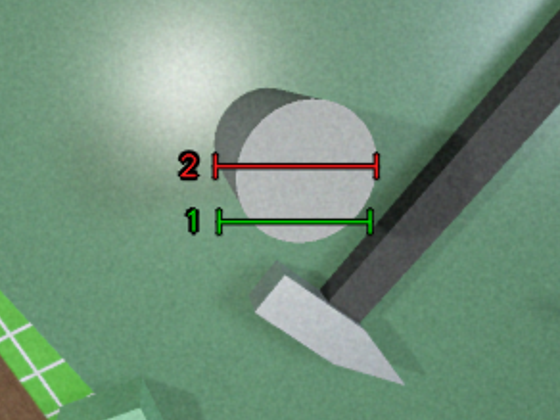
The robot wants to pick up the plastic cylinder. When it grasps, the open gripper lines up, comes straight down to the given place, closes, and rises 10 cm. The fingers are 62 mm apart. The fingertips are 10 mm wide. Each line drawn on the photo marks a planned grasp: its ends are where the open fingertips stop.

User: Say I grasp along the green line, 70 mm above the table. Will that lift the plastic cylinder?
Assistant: No.
